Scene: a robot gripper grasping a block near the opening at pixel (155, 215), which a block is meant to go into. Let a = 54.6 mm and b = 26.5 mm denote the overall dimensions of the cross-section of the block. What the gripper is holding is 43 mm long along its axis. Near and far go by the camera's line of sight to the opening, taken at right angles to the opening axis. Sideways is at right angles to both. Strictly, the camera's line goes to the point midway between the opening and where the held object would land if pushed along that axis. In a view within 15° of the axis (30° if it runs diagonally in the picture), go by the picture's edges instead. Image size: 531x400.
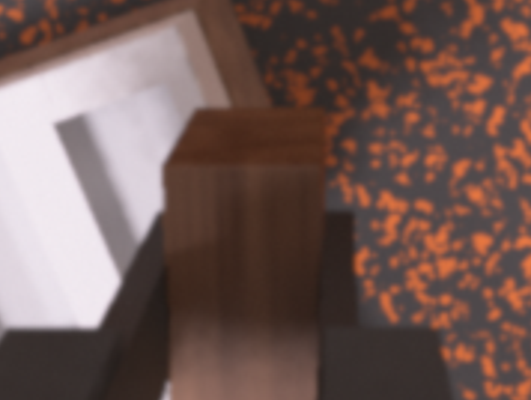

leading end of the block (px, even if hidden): (262, 233)
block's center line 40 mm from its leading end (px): (245, 312)
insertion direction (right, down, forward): [0.03, -0.23, 0.97]
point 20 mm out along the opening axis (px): (136, 248)
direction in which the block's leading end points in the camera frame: [0.00, -0.22, 0.98]
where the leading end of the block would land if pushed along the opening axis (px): (269, 207)
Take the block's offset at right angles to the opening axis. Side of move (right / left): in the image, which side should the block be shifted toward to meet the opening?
Left
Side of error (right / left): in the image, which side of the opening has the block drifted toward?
Right
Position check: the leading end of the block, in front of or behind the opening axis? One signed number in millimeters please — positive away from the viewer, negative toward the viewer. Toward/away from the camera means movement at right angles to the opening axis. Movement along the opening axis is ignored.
-12.6
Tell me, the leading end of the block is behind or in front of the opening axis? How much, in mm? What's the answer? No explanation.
in front, 12.6 mm
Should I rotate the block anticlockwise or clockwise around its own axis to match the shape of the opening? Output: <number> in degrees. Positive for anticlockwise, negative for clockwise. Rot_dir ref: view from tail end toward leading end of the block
20
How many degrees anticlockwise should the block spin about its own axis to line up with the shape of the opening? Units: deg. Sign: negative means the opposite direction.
20
